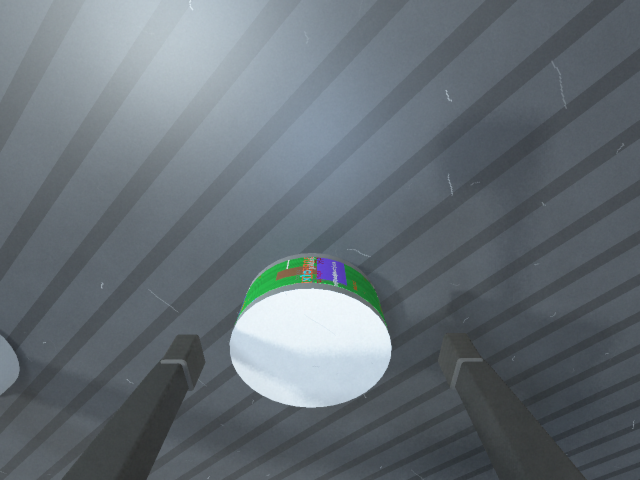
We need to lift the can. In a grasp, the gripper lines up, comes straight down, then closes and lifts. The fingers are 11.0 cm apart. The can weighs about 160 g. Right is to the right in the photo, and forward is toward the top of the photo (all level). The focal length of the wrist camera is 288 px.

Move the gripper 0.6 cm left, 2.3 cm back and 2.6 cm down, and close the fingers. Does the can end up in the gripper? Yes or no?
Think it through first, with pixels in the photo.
Open fingertips: [216, 343] and [406, 342]
Their height above the table: 2.1 cm
Way in: clear.
The fingers overlap it by 1.4 cm from their tips.
Width at the pads: 8.4 cm
Once gripped, the pads press on it head-on.
Weight: about 160 g
Center of mass: [311, 331], 0.5 cm horizontally from the middle of where it's gripped
The pads can hold that.
Answer: Yes
